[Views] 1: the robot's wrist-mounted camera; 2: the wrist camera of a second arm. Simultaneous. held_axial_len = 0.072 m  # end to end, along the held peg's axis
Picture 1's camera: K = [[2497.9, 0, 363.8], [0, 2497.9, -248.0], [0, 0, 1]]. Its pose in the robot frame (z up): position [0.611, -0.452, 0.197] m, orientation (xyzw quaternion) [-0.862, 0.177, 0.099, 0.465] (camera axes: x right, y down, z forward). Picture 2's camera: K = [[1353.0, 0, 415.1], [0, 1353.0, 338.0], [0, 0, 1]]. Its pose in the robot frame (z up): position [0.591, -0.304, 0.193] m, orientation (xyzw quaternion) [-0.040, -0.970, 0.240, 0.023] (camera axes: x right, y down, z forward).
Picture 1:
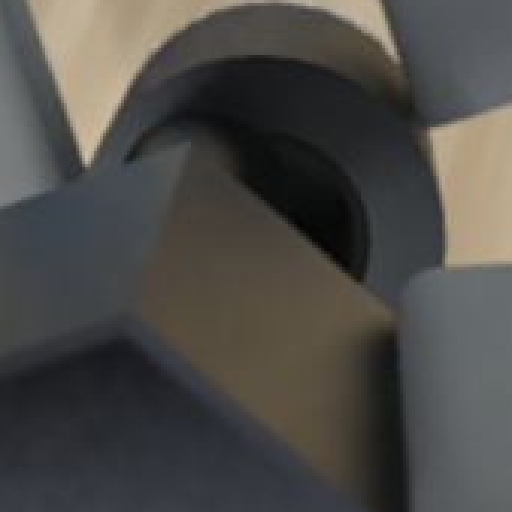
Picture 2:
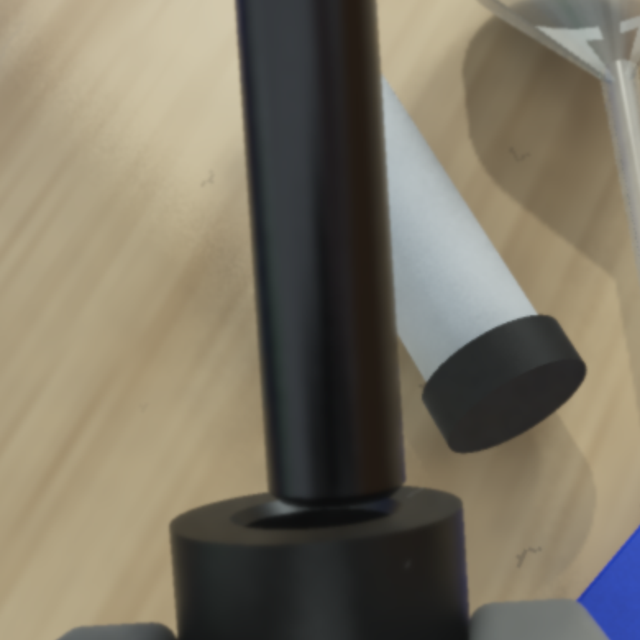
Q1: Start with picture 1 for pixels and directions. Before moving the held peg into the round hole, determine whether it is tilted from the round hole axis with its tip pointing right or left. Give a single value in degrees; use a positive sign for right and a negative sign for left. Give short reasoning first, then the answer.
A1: Tip at [203, 195]
50 mm back along its center line: [125, 462]
If it were straight, that would be at [129, 462]
The difference has a component of 4.5 px left
At about 25.8 px/mm, that's 4.5 / 25.8 = 0.2 mm
Its back end leans asin(0.2 / 50) = 0° that way
Final answer: 0

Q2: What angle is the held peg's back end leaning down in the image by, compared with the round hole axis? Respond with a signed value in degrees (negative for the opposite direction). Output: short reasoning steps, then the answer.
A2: Tip at [203, 195]
50 mm back along its center line: [125, 462]
If it were straight, that would be at [129, 462]
The difference has a component of 0.1 px down in the image
At about 25.55 px/mm, that's 0.1 / 25.55 = 0.0 mm
Its back end leans asin(0.0 / 50) = 0° that way
Final answer: 0

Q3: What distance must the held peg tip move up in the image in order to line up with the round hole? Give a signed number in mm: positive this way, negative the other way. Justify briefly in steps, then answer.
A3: Tip at [203, 195], round hole at [259, 241]
Gap along the axis ≈ 1.8 mm
Pushed straight in, it lands at [205, 188]
Its miss has a component of 52.9 px up in the image
Scale that way ≈ 16.69 px/mm
Offset = 52.9 / 16.69 = 3.2 mm
Final answer: -3.2

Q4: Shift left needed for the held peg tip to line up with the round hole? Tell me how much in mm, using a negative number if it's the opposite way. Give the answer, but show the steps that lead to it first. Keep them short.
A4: Tip at [203, 195], round hole at [259, 241]
Gap along the axis ≈ 1.8 mm
Pushed straight in, it lands at [205, 188]
Its miss has a component of 53.6 px left
Scale that way ≈ 16.8 px/mm
Offset = 53.6 / 16.8 = 3.2 mm
Final answer: -3.2
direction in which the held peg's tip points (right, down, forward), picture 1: [0.00, -0.03, 1.00]
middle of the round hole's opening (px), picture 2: [316, 511]
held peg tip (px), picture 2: [337, 496]
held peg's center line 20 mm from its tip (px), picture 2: [320, 224]
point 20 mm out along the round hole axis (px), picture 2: [299, 250]
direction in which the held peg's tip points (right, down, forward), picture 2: [0.06, 1.00, 0.07]
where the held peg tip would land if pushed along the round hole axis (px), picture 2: [339, 520]

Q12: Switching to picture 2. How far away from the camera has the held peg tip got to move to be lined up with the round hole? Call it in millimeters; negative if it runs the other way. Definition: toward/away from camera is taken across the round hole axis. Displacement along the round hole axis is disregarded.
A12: +4.2

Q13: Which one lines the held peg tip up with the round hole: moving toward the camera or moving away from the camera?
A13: away
